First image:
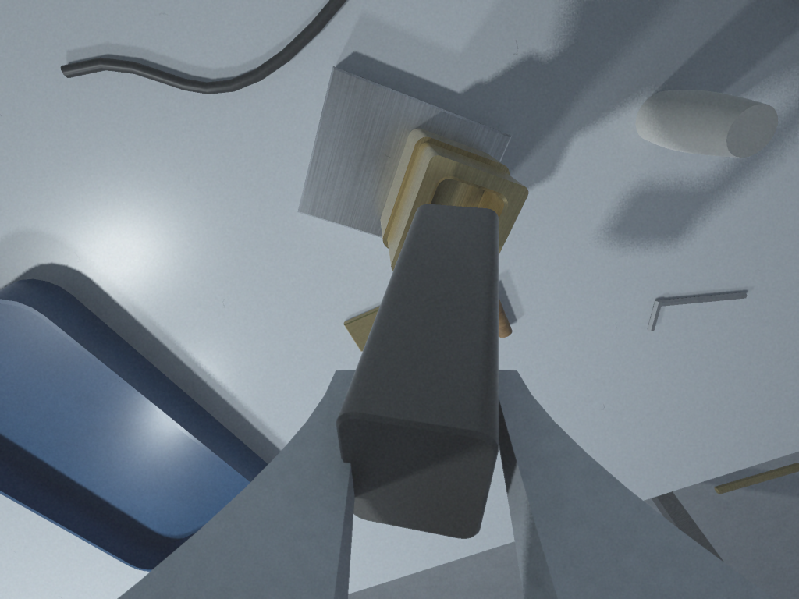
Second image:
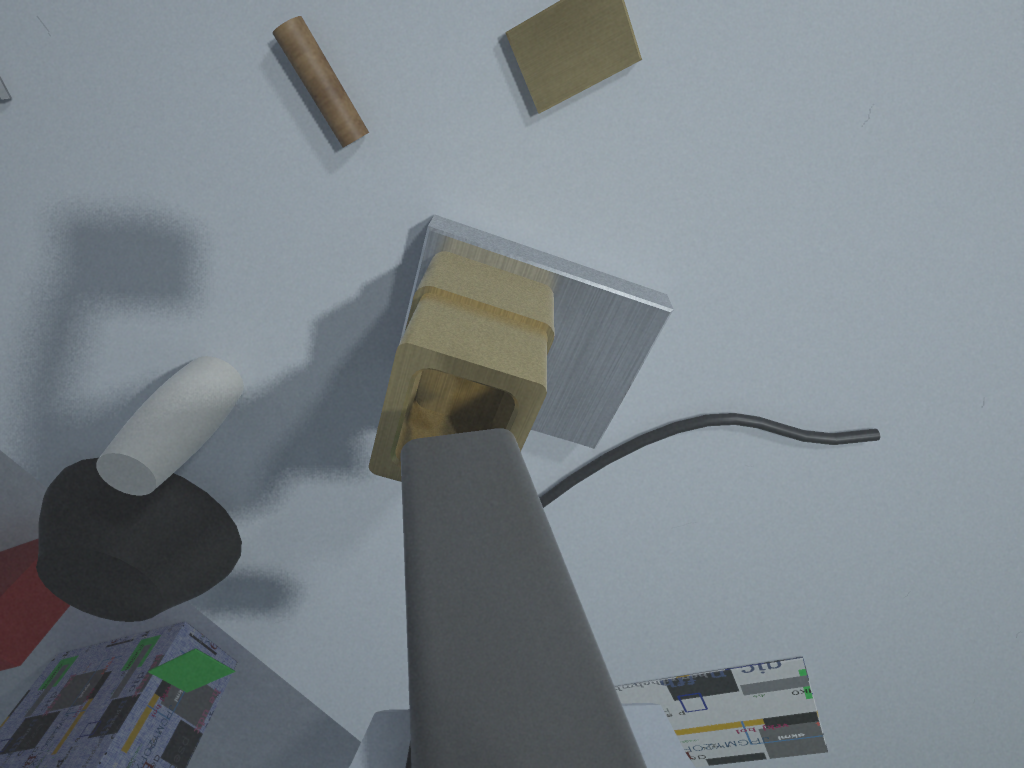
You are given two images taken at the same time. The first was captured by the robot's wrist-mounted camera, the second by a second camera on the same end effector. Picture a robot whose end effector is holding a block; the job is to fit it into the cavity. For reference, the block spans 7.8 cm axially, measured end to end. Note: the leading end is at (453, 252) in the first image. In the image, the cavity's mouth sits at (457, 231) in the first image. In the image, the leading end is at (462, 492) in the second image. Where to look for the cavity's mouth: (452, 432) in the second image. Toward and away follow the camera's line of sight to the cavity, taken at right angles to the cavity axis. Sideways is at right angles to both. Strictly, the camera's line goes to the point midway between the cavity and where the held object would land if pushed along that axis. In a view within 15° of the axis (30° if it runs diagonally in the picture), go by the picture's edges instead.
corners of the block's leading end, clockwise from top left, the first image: (418, 204), (497, 210), (485, 296), (415, 288)
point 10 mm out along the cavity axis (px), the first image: (463, 241)
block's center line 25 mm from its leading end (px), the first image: (445, 298)
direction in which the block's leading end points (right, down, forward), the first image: [0.19, -0.58, 0.79]
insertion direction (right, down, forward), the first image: [-0.07, -0.48, 0.87]
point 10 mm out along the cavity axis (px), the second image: (445, 458)
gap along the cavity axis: 20.7 mm
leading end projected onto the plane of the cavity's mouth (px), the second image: (473, 434)
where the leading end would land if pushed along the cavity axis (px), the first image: (442, 230)
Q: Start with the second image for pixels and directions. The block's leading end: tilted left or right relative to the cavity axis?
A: left
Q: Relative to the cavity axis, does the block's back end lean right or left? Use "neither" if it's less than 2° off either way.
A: right
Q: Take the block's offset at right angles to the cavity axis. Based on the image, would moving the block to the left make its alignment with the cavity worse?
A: No
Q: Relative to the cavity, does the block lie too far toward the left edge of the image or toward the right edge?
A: It lies too far toward the right edge.
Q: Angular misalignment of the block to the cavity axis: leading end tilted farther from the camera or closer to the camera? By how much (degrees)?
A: 11° farther
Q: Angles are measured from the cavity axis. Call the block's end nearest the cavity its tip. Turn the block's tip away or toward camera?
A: toward
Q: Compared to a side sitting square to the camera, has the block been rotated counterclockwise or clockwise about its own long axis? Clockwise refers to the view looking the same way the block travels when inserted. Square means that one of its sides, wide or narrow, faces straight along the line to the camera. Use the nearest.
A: clockwise
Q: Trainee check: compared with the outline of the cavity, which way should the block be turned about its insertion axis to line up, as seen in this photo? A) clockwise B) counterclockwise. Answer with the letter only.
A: A
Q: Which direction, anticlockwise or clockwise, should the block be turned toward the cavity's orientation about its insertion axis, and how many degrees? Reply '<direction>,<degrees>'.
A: clockwise,19
